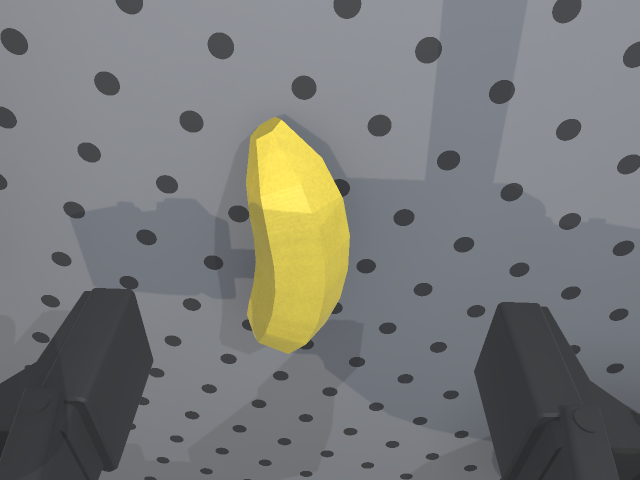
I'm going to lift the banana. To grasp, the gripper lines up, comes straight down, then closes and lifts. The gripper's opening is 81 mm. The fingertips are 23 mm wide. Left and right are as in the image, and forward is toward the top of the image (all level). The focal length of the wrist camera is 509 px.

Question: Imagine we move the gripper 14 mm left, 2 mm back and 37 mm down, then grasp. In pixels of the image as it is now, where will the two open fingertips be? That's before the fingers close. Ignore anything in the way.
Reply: (135, 237) and (406, 246)

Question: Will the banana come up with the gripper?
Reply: Yes
